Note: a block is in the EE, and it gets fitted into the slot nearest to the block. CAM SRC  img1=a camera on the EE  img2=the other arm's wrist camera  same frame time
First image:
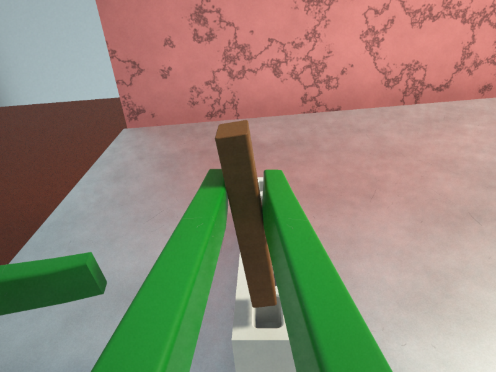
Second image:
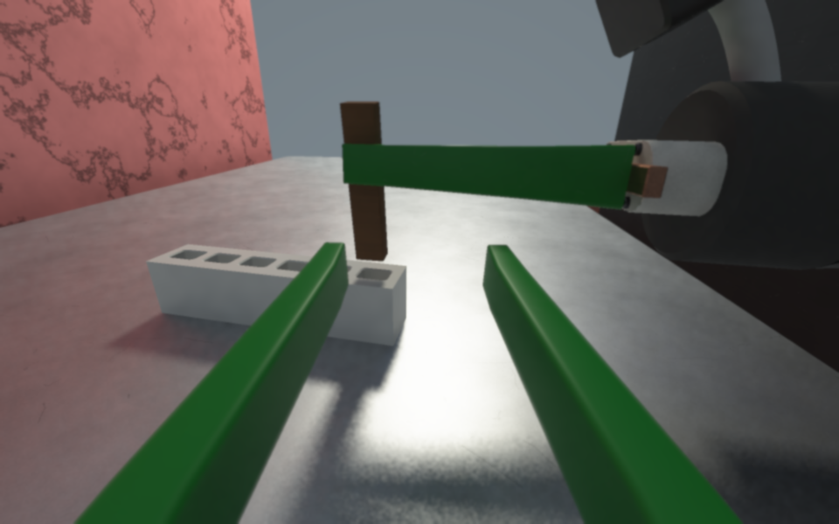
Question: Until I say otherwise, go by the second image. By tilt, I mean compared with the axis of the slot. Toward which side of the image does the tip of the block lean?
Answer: Right
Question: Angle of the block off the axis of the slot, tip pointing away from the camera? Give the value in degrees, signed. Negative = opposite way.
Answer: +5
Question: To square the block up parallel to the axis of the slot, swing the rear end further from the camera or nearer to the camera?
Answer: Further
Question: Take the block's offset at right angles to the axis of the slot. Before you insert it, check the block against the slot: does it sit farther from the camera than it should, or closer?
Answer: Closer
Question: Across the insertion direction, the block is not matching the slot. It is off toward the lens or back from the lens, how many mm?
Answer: Toward the lens, 1.1 mm.
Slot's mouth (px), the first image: x=267, y=310
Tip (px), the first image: x=263, y=292
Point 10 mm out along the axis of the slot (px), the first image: x=266, y=295
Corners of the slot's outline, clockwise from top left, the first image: x=254, y=295, x=280, y=295, x=282, y=326, x=253, y=327
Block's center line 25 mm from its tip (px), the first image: x=255, y=250
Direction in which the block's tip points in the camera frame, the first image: [0.16, 0.87, 0.46]
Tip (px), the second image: x=372, y=256
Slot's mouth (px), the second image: x=374, y=273
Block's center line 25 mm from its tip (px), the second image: x=368, y=214
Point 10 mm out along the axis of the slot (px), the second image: x=373, y=257
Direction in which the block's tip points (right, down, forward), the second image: [0.01, 0.88, 0.48]
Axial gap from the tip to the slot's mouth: 11.4 mm
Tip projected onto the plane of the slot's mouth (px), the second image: x=373, y=274
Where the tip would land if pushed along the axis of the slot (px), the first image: x=264, y=310
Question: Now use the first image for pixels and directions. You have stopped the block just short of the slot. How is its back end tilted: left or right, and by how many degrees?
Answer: Left, 6°
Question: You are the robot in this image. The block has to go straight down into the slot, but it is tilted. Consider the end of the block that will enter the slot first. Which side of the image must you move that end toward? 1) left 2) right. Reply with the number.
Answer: 1
